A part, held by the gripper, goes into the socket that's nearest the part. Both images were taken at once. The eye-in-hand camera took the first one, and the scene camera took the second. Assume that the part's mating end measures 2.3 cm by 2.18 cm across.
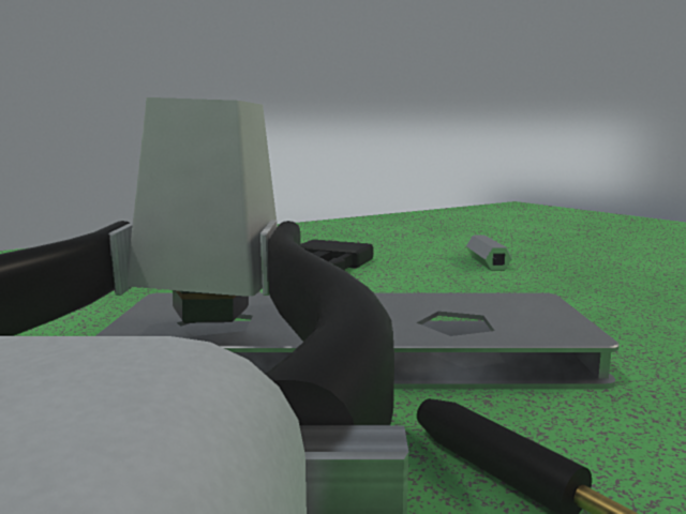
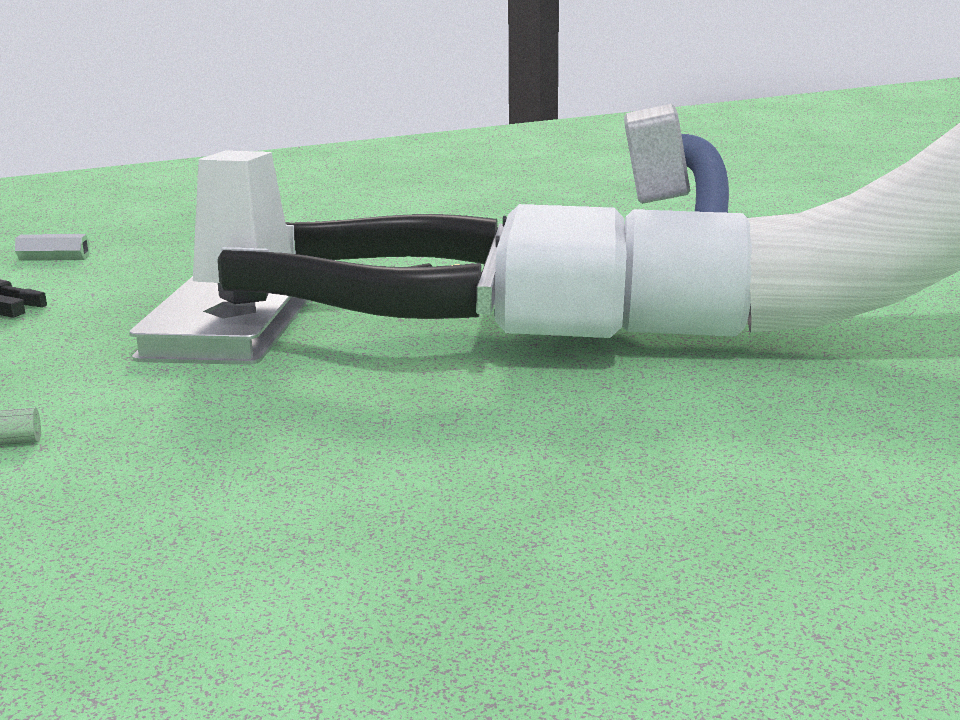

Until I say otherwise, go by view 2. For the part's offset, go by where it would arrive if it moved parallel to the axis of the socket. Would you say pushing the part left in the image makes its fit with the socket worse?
No
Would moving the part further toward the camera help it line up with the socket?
No
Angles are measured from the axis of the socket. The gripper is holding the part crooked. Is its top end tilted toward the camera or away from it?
away
